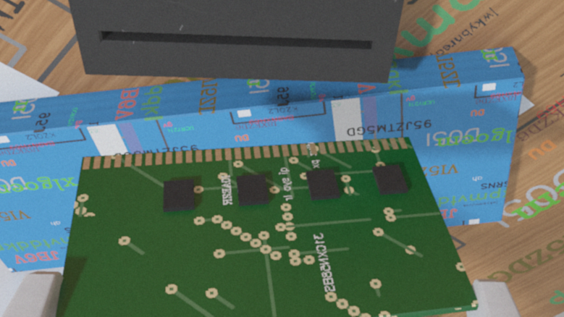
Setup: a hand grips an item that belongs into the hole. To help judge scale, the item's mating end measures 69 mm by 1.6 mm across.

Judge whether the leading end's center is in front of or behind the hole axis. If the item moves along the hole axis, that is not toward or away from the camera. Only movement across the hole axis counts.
in front
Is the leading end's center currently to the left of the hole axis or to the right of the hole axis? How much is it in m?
0.004 m right
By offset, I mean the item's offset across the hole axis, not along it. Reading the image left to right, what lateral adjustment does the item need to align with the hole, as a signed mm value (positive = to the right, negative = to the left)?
-4 mm
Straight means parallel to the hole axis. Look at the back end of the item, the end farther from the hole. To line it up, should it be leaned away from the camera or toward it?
Away
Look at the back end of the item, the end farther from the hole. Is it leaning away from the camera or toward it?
Toward it
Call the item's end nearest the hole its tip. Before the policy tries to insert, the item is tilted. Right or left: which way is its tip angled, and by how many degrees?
Left, 6 degrees
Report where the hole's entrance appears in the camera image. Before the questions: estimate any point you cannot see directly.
x=240, y=41
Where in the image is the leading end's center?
x=253, y=148
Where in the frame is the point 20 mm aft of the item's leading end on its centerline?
x=263, y=217
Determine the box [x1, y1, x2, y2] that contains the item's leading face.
[89, 136, 402, 161]
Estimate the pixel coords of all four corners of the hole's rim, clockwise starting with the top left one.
x=101, y=32, x=372, y=42, x=371, y=50, x=102, y=41
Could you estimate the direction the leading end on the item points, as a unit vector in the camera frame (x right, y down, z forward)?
[-0.19, -0.63, 0.76]
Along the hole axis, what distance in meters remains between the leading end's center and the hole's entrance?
0.041 m
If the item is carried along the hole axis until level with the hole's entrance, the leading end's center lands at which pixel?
x=257, y=32
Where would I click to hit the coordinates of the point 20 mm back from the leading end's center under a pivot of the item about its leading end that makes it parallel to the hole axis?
x=251, y=224
